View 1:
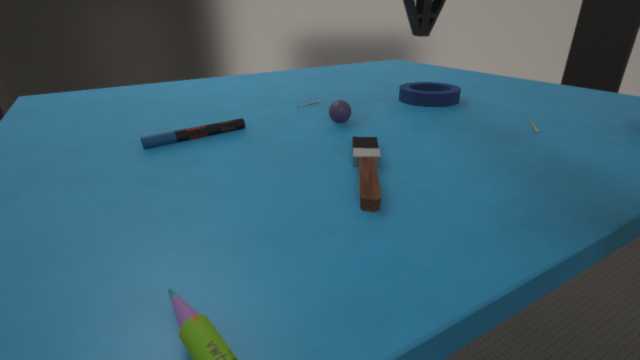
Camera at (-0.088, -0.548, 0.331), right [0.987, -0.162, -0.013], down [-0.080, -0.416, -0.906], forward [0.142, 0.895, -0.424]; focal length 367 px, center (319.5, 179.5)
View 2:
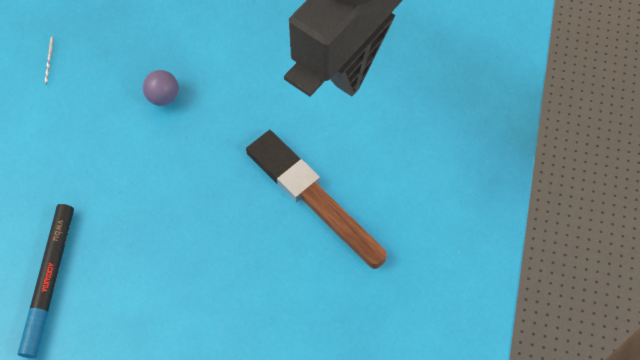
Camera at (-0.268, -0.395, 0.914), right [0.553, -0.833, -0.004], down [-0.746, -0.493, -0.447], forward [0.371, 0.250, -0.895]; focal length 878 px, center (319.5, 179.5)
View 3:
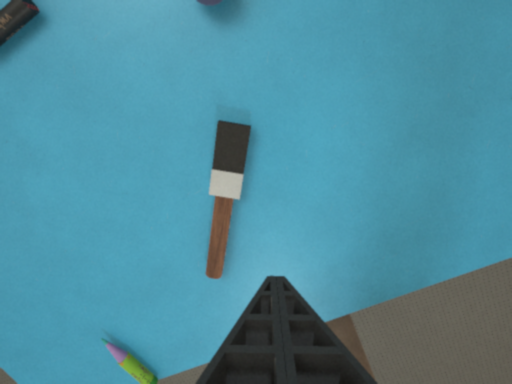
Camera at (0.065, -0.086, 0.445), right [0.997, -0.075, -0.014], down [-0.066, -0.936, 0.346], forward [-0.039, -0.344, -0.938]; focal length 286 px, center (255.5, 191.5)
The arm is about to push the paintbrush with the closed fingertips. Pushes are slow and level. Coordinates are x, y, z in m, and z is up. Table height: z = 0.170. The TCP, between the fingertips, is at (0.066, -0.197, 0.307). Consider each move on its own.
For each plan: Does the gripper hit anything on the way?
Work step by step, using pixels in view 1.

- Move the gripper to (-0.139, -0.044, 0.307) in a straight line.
Path of the gripper's tip: (420, 35) to (213, 31)
Height above the table: 0.137 m to 0.137 m
Nothing is in the way.
Answer: No

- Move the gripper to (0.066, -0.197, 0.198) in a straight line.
Path of the gripper's tip: (420, 35) to (410, 144)
Height above the table: 0.137 m to 0.028 m
Nothing is in the way.
Answer: No
